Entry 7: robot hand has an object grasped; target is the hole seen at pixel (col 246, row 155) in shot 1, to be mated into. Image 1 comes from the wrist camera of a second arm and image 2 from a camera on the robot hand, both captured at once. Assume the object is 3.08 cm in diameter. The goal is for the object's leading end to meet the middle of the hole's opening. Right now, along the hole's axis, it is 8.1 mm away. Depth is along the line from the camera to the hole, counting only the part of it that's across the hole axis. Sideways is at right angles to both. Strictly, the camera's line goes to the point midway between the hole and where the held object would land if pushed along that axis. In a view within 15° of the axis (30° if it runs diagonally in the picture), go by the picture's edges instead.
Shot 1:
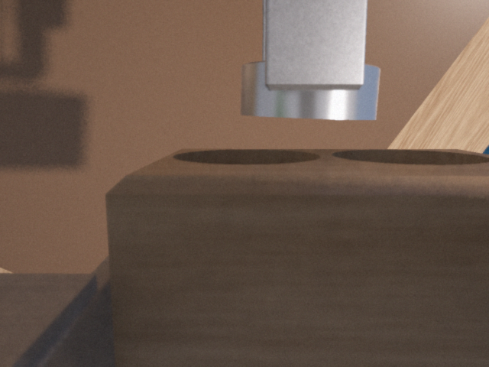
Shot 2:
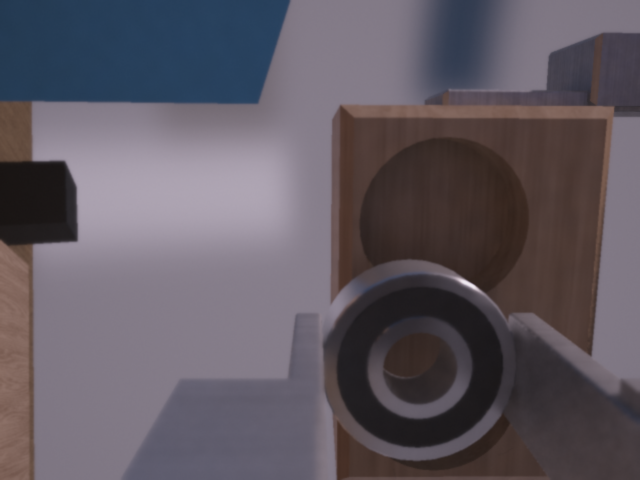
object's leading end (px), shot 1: (306, 117)
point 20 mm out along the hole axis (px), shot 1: (246, 59)
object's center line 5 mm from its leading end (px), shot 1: (307, 95)
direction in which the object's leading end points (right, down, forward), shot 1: [-0.03, 0.98, 0.17]
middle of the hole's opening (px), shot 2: (437, 396)
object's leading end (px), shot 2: (407, 345)
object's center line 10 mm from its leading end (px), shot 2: (418, 366)
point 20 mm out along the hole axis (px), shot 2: (465, 454)
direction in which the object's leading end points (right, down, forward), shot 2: [-0.03, -0.13, 0.99]
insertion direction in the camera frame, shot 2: [-0.01, -0.16, 0.99]
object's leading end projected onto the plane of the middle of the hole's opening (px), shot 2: (400, 330)
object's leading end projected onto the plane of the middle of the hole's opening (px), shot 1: (305, 152)

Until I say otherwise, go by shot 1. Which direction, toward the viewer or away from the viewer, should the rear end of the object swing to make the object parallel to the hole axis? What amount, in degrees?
away, 1°

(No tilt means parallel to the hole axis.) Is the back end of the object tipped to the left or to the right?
right

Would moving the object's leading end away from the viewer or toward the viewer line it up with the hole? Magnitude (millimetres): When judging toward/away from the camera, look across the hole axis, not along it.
toward, 8.4 mm

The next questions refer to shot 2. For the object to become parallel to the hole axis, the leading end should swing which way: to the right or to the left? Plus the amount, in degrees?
right, 2°

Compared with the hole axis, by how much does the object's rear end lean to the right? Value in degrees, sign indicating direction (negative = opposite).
2
